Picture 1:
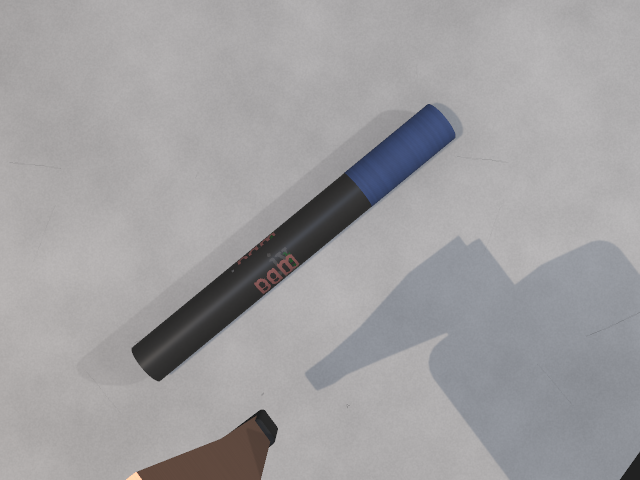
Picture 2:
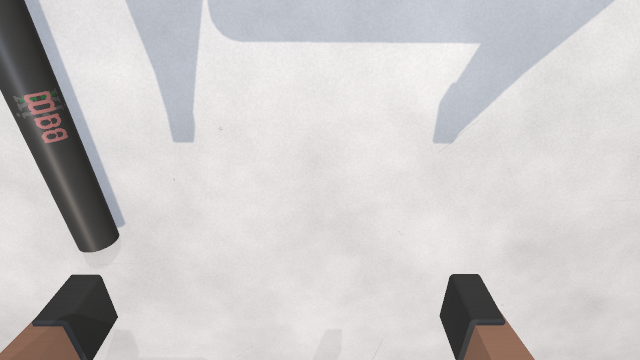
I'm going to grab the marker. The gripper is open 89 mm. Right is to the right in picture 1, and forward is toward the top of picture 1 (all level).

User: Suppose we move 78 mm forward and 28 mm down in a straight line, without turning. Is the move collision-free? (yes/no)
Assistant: yes
